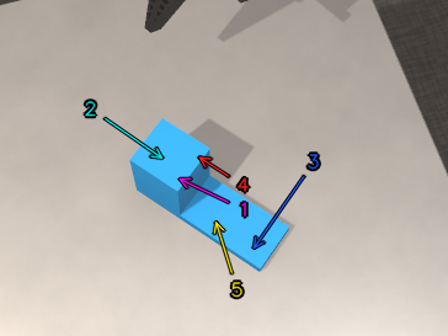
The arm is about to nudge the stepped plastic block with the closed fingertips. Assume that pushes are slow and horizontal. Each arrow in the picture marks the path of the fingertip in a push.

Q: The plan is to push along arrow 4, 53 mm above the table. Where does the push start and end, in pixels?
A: From [228, 176] to [199, 157]

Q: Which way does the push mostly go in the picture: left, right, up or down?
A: left

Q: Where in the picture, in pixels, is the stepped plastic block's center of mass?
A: [184, 181]

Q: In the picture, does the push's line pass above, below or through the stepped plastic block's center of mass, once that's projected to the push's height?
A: Above it

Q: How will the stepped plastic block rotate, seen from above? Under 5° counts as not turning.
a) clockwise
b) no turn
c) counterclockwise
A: c
